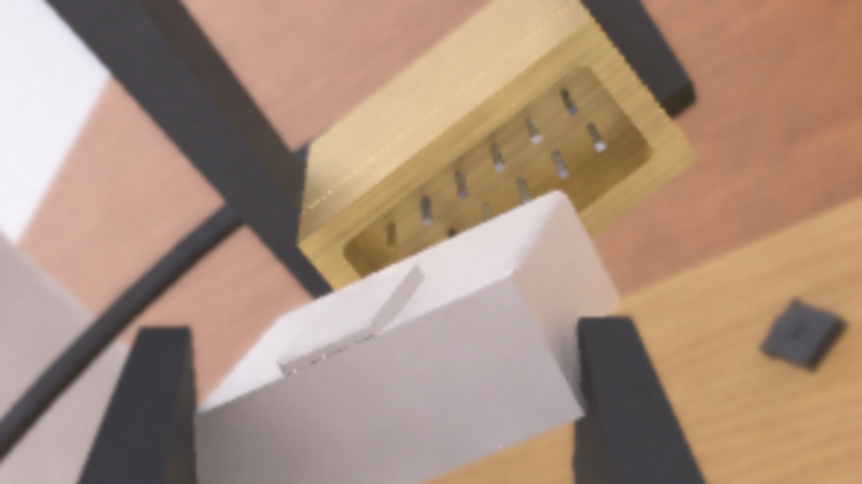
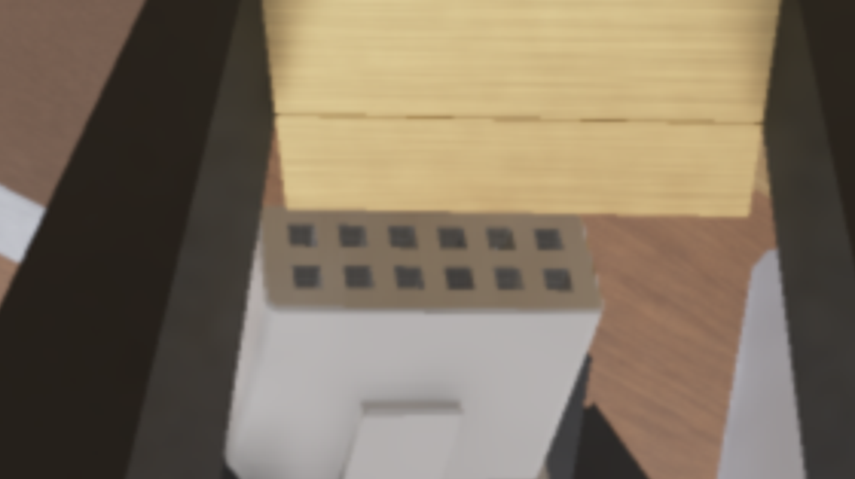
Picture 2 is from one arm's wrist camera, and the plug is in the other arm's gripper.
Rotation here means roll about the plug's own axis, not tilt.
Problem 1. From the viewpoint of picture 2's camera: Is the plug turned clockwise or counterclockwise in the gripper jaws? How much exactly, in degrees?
28° clockwise
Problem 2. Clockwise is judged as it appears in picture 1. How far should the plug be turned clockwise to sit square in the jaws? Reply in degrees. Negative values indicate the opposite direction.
28
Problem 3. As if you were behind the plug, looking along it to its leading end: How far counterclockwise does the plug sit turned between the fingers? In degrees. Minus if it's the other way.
28
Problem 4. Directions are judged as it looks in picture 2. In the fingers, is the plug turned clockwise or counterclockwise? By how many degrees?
28° clockwise
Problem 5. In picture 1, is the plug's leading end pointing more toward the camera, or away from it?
Away
